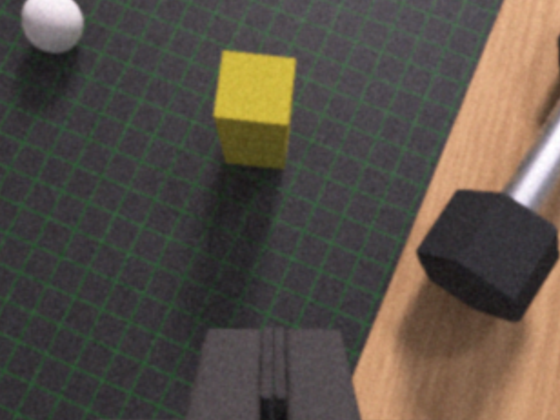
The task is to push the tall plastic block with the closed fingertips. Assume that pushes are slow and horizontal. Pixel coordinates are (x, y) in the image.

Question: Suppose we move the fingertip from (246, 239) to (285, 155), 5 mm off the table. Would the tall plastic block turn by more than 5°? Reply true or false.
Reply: true
